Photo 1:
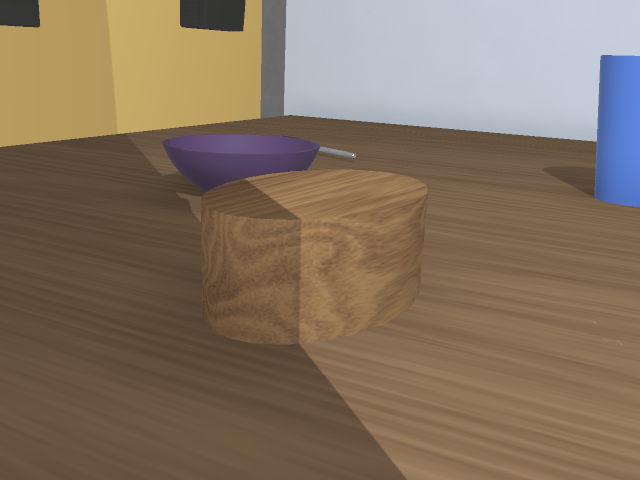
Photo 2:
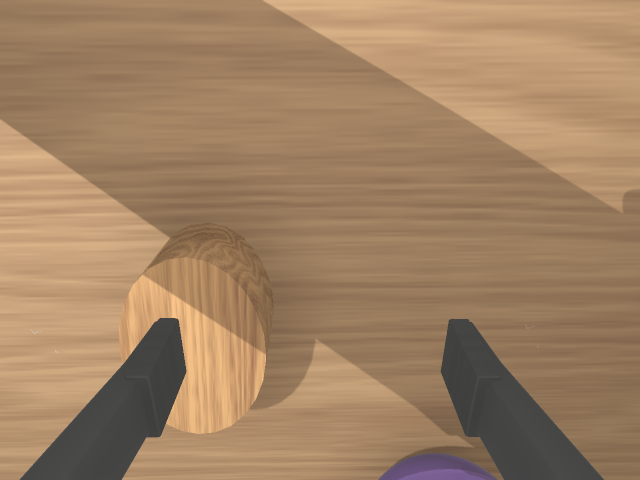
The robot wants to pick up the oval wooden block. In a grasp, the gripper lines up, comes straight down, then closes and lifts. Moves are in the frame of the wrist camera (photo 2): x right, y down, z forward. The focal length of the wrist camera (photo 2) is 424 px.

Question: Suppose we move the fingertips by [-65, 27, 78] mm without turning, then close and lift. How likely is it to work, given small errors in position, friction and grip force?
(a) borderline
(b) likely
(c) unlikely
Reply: b
